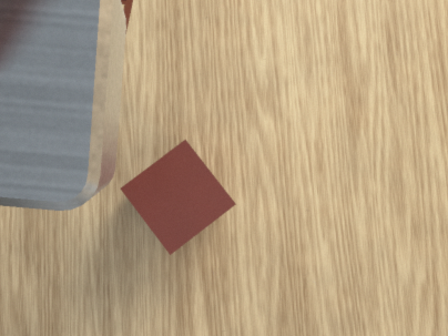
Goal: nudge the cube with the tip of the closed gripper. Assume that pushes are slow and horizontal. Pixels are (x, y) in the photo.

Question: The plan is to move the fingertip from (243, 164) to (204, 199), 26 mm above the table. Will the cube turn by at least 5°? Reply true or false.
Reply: true
